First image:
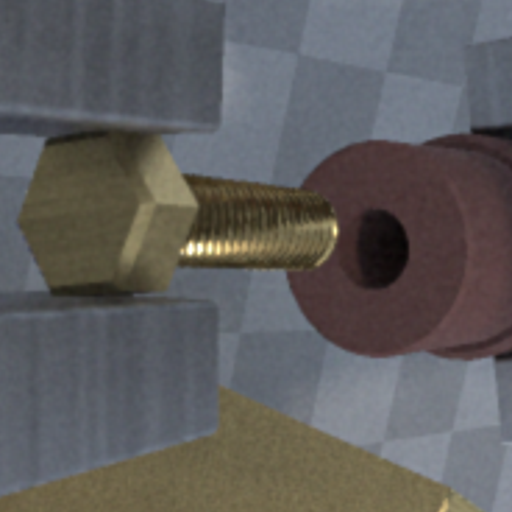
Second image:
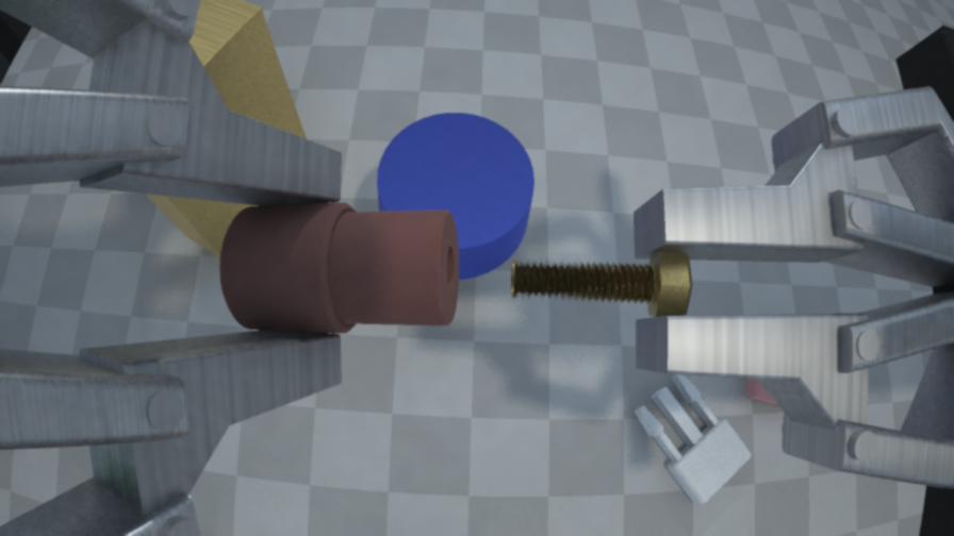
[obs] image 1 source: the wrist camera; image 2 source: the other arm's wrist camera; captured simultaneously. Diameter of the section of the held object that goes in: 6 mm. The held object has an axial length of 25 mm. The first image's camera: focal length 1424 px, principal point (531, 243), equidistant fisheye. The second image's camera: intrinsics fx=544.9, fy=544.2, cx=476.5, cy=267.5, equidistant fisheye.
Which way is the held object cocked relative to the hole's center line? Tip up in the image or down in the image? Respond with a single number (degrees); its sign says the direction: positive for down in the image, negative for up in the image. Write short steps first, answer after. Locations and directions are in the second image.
Tip at (512, 278)
20 mm back along its center line: (649, 284)
If it were straight, that would be at (649, 278)
The difference has a component of 5.4 px down in the image
At about 6.89 px/mm, that's 5.4 / 6.89 = 0.8 mm
Its back end leans asin(0.8 / 20) = 2° that way, so its tip points up in the image
Answer: -2
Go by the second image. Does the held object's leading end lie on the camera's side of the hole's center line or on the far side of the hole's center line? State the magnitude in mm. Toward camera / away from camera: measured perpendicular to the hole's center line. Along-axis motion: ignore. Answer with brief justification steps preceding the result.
The second image: tip at (512, 278), hole at (450, 267)
The first image: tip at (304, 229), hole at (372, 248)
Let g be the gap along the axis, d the offset away from the second image's camera, and s the offset downward in the second image
s ≈ 1.5 mm
In the second image it looks 8.9 mm out along the axis: 0.99 g + 0.17 d = 8.9
In the first image it looks 4.9 mm out along the axis: 0.48 g + 0.88 d + 0.07 s = 4.9
Solving: g = 8.9 mm, d = 0.6 mm
Answer: 0.6 mm to the far side
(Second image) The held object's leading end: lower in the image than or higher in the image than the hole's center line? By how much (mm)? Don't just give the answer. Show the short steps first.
Tip at (512, 278), hole at (450, 267)
Gap along the axis ≈ 8.9 mm
Pushed straight in, it lands at (451, 278)
Its miss has a component of 10.5 px down in the image
Scale that way ≈ 6.84 px/mm
Offset = 10.5 / 6.84 = 1.5 mm
Answer: 1.5 mm lower
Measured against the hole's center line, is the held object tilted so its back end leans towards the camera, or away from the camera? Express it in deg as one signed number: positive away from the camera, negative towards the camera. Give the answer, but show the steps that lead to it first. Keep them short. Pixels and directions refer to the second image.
Tip at (512, 278)
20 mm back along its center line: (649, 284)
If it were straight, that would be at (649, 278)
The difference has a component of 0.1 px away from the camera
At about 1.32 px/mm, that's 0.1 / 1.32 = 0.1 mm
Its back end leans asin(0.1 / 20) = 0° that way
Answer: 0
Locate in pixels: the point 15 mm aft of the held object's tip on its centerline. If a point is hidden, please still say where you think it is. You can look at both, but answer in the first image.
(182, 220)
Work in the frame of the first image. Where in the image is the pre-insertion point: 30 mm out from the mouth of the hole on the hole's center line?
(134, 254)
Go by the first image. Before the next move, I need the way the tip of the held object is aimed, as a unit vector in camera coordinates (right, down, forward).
[0.38, 0.03, 0.92]
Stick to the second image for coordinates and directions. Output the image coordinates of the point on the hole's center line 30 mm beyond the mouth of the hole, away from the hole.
(657, 267)
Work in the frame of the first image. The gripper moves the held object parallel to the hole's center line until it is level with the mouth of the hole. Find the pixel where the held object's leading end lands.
(364, 229)
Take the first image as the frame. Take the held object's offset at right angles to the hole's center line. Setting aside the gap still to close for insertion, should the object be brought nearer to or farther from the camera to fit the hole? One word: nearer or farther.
nearer
